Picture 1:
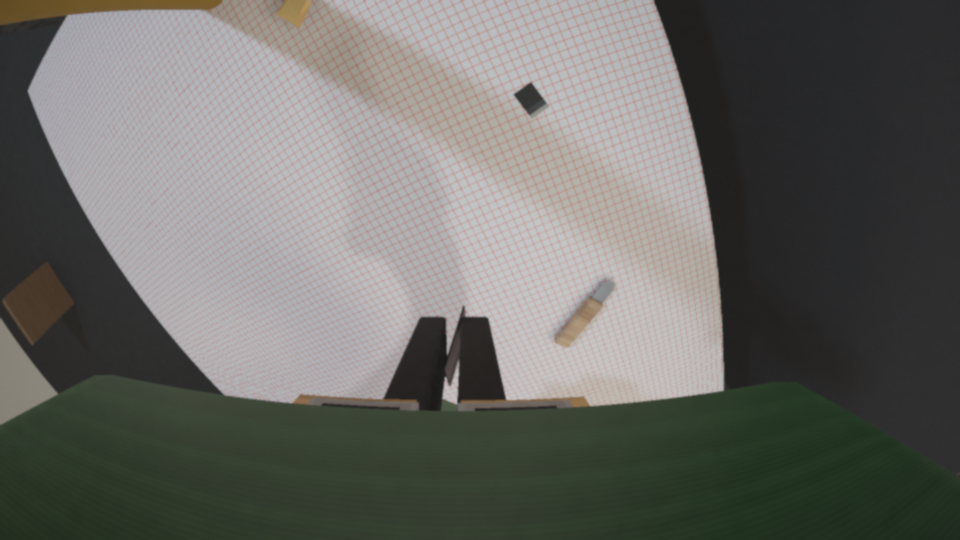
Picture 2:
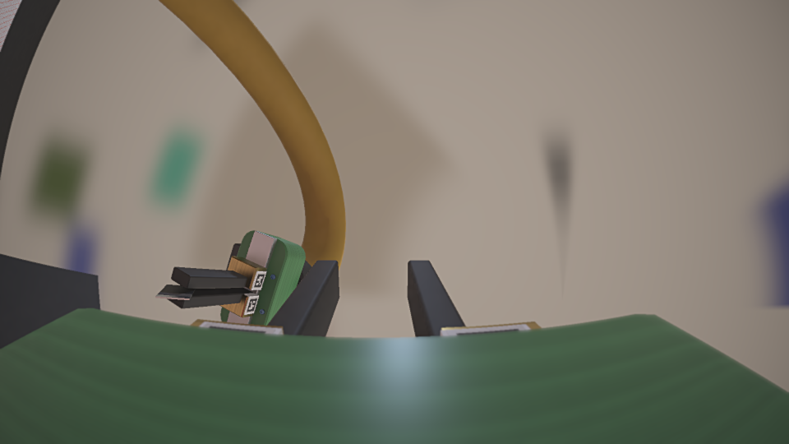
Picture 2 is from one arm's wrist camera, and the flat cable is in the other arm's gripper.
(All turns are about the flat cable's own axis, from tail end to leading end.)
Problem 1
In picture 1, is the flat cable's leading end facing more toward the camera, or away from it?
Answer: away
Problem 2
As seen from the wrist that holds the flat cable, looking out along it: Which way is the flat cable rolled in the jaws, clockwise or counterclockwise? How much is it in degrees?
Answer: clockwise, 16 degrees
